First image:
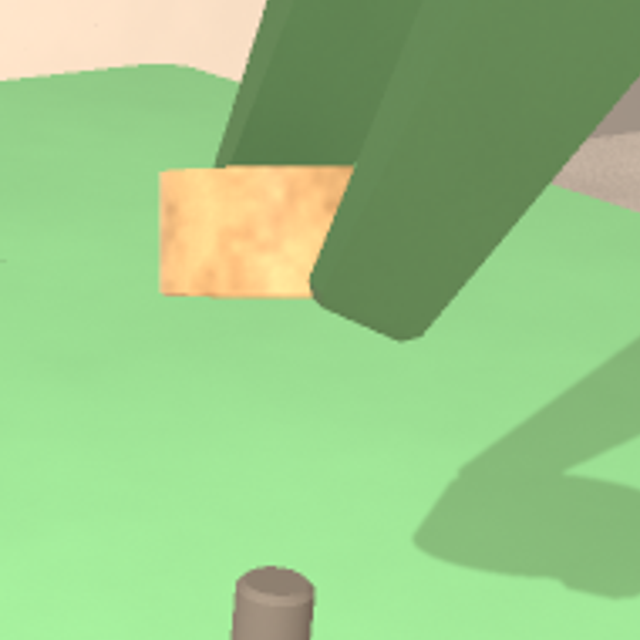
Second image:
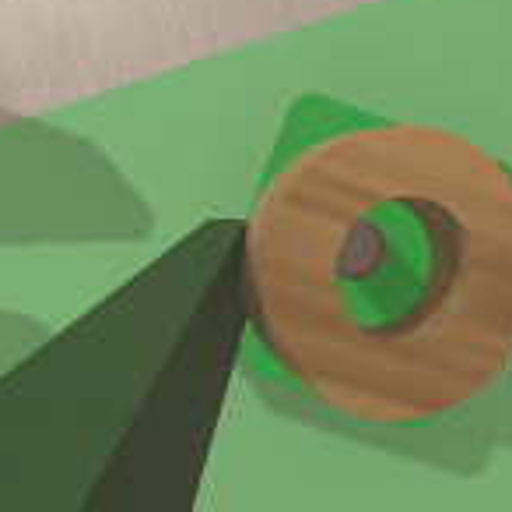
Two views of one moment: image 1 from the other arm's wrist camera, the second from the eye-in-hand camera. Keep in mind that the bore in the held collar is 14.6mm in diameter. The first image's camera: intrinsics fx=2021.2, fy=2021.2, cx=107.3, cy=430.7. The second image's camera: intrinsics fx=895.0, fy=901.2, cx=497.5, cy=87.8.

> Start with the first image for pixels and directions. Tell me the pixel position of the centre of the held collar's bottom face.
[296, 295]

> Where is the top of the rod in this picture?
[276, 580]

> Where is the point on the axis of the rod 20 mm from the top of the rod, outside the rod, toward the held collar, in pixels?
[292, 415]

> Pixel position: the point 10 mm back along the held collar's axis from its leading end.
[296, 200]

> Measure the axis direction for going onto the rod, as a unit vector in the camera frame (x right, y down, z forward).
[-0.06, 0.92, 0.39]

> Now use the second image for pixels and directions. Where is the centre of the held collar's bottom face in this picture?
[369, 260]

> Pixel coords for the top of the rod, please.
[354, 249]

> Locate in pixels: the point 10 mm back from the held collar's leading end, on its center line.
[397, 267]

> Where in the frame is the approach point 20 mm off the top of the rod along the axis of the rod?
[347, 253]

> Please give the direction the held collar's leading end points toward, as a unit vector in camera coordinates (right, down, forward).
[-0.42, 0.10, 0.90]

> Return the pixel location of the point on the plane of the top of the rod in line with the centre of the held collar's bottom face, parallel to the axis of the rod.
[374, 252]

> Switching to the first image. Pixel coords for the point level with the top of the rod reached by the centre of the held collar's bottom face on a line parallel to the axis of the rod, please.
[269, 568]

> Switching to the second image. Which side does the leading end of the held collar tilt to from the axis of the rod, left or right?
Left

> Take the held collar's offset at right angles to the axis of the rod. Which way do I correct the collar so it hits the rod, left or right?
left

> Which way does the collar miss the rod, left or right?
right

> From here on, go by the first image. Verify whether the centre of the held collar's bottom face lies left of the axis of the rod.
Yes

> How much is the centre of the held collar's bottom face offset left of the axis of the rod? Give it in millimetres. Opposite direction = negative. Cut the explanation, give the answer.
1
